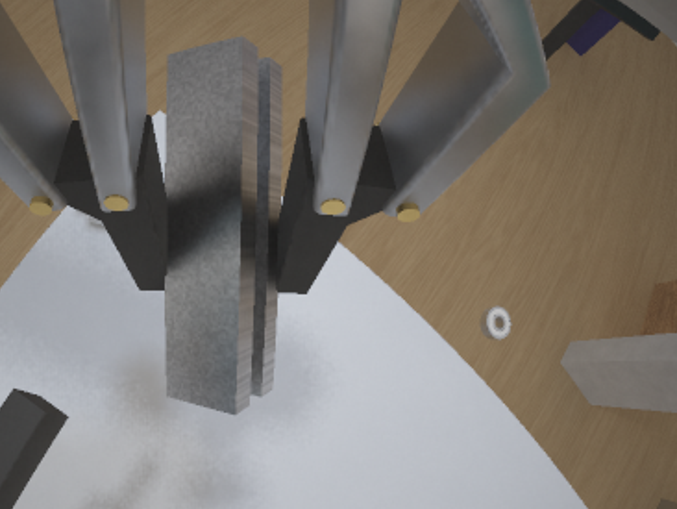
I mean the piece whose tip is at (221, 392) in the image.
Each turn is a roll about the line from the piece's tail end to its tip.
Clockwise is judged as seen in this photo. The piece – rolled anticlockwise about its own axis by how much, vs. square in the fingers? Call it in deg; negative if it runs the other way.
-31
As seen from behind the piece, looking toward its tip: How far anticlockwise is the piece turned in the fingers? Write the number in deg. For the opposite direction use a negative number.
-31
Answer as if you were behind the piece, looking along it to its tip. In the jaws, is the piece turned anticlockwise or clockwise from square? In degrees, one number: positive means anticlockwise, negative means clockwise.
-31
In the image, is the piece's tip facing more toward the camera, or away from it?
away
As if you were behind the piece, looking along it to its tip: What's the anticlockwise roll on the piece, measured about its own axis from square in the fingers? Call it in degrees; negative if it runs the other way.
-31
